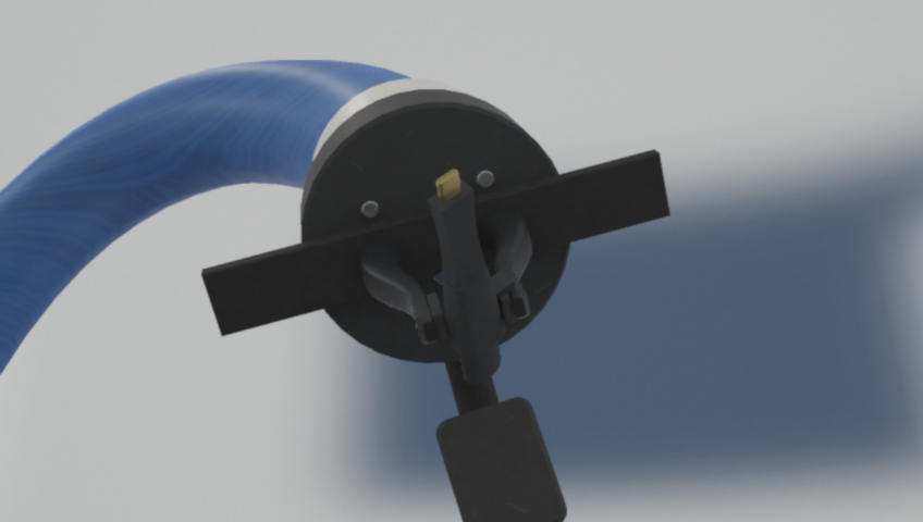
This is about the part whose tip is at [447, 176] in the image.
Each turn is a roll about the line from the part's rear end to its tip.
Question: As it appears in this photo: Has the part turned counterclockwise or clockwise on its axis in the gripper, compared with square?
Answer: Counterclockwise
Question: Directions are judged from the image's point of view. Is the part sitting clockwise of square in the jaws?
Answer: No
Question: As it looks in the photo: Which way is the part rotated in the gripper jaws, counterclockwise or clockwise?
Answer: Counterclockwise
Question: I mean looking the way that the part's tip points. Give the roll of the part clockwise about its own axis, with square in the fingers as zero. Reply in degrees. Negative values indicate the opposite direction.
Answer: +25
